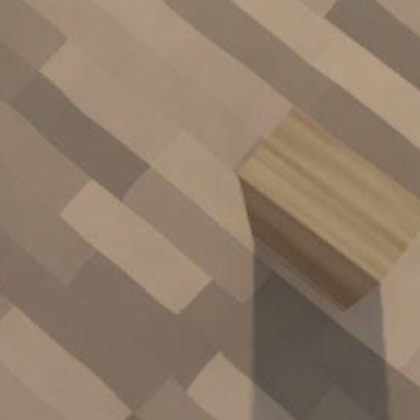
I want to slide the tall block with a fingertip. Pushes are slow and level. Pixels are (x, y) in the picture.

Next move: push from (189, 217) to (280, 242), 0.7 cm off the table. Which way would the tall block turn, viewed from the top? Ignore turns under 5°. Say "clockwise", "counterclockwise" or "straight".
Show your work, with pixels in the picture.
In the picture, it goes mostly right.
The center of mass is at (323, 230). Projected to the push's height, it's at (316, 251).
The push's line passes through the center of mass.
Pushing right, through the center of mass, slides it with almost no turn.
Answer: straight
